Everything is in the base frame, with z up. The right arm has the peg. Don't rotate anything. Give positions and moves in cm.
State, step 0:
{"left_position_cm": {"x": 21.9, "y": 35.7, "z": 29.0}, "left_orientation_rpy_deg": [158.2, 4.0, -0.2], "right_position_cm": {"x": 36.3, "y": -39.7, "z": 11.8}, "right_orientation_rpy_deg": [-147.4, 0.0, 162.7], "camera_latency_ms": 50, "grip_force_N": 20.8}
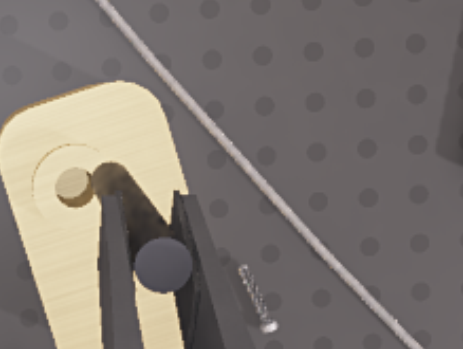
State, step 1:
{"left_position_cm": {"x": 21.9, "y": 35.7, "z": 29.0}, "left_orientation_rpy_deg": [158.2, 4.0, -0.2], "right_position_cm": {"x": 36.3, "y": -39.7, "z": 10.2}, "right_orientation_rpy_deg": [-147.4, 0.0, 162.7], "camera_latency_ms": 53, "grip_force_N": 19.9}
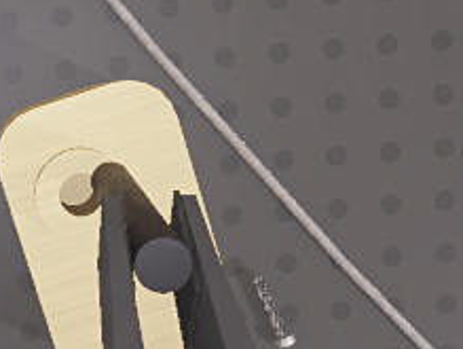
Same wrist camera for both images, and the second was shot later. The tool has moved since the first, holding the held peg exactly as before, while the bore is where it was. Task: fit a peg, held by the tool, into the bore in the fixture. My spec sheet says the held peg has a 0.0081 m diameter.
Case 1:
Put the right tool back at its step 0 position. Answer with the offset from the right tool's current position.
{"x": 0.0, "y": 0.0, "z": 1.6}
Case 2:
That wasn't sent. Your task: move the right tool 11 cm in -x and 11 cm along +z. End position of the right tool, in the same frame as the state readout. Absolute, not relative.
{"x": 25.3, "y": -39.7, "z": 21.2}
